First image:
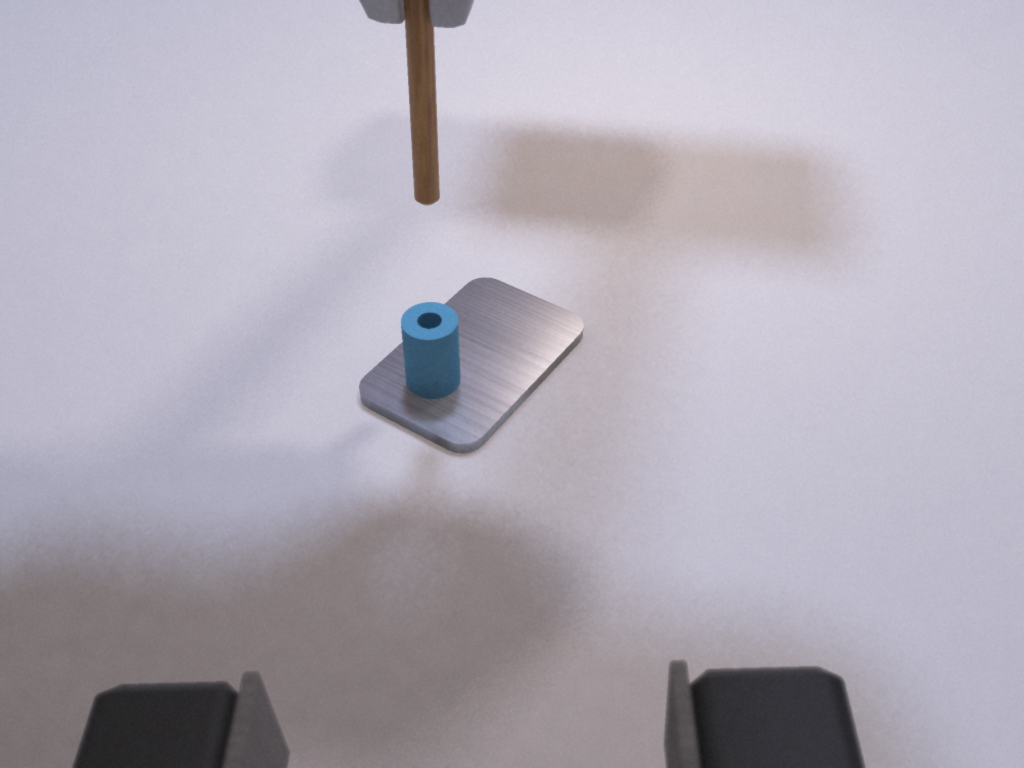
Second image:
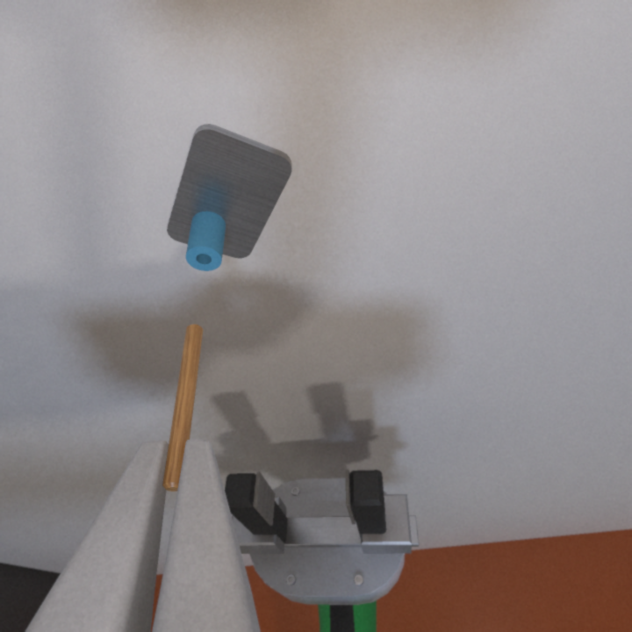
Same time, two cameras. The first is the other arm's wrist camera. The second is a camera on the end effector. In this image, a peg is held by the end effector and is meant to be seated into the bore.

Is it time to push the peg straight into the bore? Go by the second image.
Not yet. Move the peg 1.4 mm away from the viewer. Then guide it straight in.
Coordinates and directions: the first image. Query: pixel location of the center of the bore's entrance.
(429,320)
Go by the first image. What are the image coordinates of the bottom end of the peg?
(427,200)
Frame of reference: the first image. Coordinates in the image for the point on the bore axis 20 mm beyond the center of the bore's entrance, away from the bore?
(423,227)
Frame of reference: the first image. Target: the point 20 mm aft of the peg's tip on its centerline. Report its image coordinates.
(422,86)
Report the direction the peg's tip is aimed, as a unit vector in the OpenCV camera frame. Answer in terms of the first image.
[-0.02, 0.72, 0.69]
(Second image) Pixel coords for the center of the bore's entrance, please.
(203,259)
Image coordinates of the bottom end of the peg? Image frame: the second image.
(195,327)
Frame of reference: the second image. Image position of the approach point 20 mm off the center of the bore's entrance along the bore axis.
(195,315)
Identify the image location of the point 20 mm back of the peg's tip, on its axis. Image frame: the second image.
(185,399)
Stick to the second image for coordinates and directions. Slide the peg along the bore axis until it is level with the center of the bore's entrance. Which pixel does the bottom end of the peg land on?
(205,256)
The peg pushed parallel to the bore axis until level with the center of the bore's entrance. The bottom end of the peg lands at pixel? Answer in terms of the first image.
(434,316)
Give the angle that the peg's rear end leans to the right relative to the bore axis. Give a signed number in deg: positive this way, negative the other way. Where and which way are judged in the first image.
1
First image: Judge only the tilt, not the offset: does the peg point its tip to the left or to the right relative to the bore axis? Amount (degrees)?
1° left
